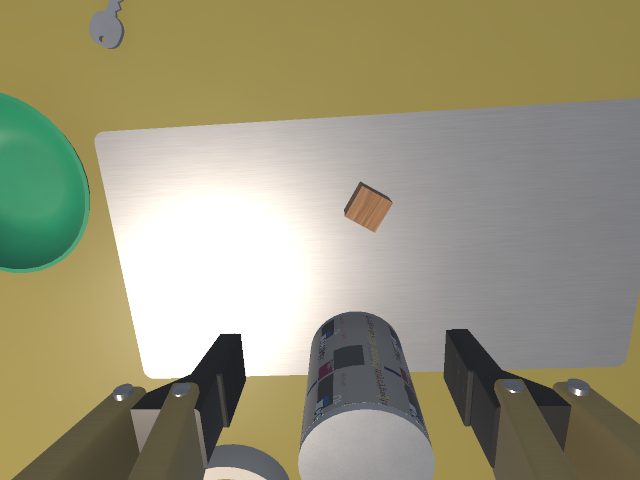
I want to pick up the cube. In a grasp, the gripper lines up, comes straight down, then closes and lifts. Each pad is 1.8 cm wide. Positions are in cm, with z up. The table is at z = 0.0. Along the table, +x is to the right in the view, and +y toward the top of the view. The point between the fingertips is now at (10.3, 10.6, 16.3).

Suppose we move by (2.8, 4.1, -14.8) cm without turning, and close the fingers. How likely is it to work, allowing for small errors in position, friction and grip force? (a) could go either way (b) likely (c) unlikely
c

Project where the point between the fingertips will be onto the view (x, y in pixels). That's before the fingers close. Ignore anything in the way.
(381, 179)

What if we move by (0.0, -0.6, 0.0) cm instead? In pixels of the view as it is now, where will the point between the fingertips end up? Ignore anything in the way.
(342, 371)

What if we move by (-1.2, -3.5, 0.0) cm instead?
(308, 439)

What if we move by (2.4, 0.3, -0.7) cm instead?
(411, 337)

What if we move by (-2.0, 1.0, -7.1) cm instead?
(301, 258)

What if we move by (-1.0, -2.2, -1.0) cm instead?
(315, 391)

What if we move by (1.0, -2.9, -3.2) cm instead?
(362, 371)

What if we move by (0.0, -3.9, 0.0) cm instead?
(340, 449)

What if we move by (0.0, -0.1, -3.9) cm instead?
(341, 306)
